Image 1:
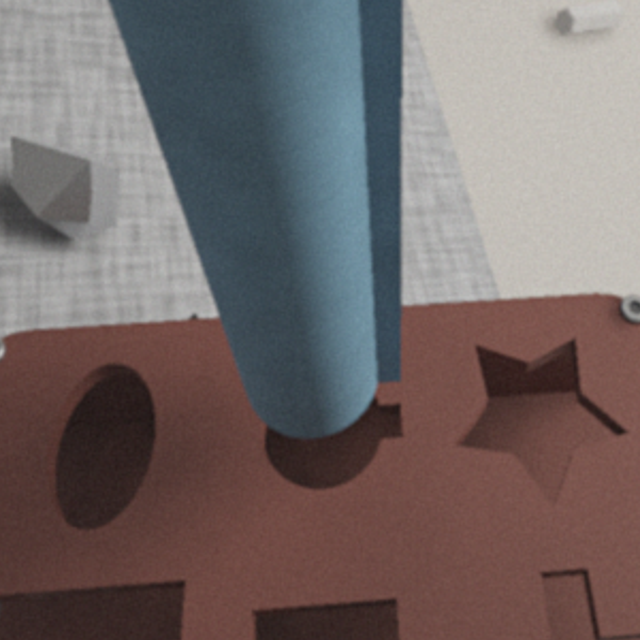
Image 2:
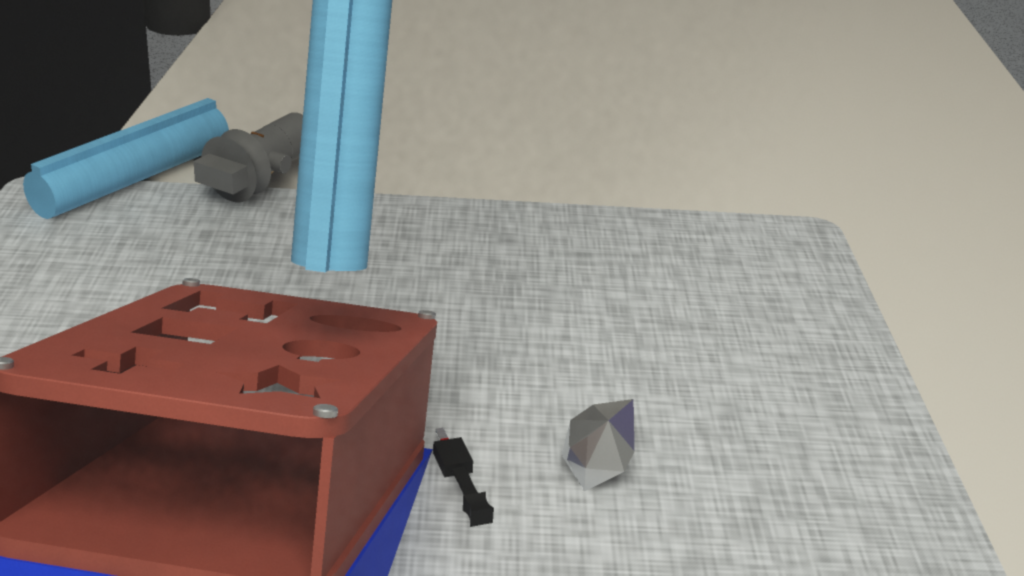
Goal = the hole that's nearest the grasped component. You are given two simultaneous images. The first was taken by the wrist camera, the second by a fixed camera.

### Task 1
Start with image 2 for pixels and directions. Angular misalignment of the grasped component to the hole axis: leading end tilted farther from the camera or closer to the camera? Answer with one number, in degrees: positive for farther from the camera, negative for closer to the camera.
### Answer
0
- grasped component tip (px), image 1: (311, 370)
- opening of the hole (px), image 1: (322, 425)
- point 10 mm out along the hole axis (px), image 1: (318, 408)
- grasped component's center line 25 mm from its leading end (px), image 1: (299, 308)
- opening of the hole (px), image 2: (321, 349)
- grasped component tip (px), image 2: (329, 263)
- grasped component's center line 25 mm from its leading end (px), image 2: (336, 187)
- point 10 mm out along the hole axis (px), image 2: (324, 319)
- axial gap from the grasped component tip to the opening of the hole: 28.6 mm
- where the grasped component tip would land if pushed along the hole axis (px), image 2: (321, 349)
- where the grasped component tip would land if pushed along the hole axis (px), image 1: (322, 425)
